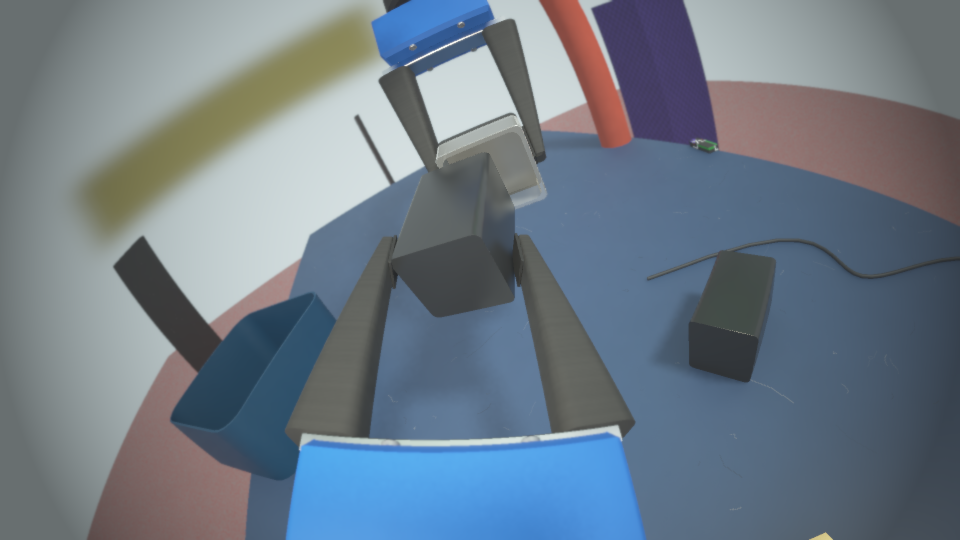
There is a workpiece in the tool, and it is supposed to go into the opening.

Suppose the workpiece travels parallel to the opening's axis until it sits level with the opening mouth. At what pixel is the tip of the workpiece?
(468, 190)
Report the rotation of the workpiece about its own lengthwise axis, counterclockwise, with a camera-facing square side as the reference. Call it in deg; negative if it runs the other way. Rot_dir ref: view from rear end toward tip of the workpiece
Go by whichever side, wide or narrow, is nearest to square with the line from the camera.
33
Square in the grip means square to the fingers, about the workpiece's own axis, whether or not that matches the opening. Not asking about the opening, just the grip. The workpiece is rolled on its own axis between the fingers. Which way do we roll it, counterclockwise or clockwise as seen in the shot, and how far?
Clockwise, 26°
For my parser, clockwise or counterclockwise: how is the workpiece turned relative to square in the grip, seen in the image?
counterclockwise
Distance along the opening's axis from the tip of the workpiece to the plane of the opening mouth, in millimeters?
3 mm
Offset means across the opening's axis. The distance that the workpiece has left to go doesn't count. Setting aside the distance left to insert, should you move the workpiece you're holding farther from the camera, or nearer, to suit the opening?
Nearer
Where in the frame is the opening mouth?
(493, 178)
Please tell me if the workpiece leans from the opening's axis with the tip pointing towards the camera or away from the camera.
Towards
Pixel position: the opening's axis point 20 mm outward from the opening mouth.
(496, 196)
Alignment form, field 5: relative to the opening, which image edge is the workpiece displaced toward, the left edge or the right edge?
Left edge
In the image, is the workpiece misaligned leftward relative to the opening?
Yes
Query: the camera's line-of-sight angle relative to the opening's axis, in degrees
28 degrees
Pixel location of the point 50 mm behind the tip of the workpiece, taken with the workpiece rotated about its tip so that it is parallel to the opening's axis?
(470, 249)
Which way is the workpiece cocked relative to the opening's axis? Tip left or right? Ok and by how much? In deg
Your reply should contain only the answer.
Right, 7 degrees
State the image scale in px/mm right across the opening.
1.8
